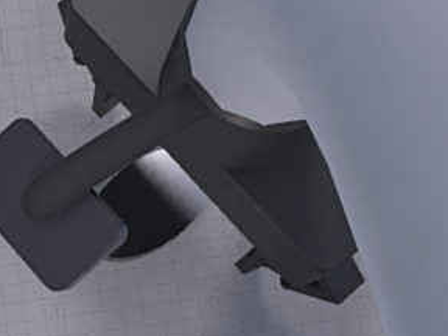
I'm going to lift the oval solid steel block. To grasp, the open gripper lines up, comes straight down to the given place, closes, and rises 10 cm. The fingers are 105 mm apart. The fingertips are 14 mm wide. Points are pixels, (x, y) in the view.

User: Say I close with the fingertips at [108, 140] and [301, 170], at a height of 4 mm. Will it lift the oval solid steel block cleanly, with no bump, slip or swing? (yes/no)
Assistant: no
